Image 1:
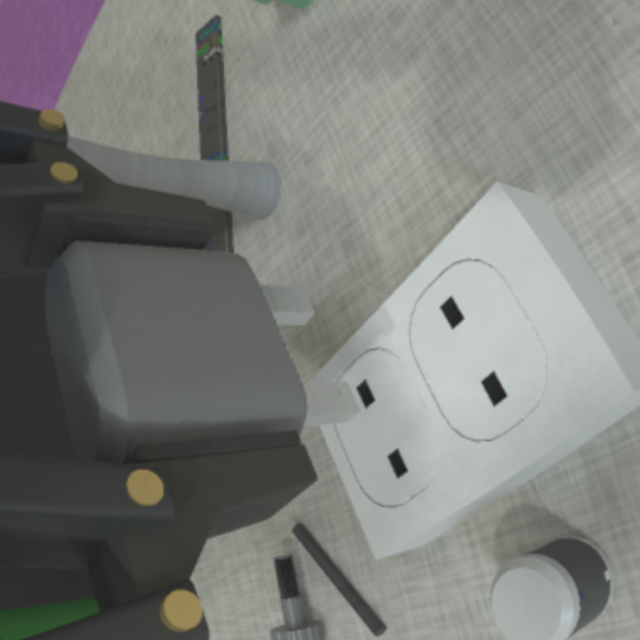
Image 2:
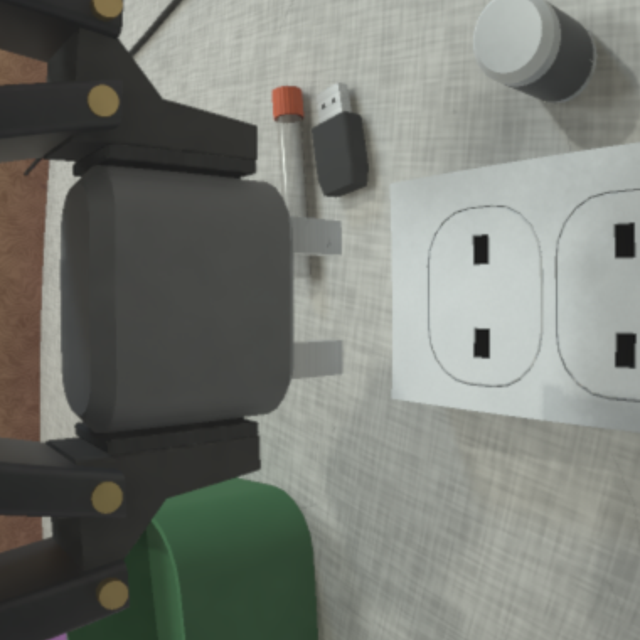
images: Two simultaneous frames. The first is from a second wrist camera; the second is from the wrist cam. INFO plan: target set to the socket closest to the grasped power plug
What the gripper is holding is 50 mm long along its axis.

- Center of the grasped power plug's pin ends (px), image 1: (327,352)
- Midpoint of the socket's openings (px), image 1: (472,349)
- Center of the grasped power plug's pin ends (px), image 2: (337,297)
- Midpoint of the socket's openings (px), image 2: (481,296)
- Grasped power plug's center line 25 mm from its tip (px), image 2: (222,298)
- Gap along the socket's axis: 46.1 mm
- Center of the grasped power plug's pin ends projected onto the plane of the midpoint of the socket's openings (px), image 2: (482,296)
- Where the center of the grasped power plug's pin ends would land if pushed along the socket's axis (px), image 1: (471,350)
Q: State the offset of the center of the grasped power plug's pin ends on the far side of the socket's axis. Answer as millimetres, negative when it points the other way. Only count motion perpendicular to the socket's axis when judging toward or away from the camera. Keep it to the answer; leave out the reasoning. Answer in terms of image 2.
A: -0.3
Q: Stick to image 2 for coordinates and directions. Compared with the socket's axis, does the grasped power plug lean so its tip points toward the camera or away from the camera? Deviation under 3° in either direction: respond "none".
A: none
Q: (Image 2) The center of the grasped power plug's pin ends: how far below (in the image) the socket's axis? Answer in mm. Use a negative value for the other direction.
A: 0.0
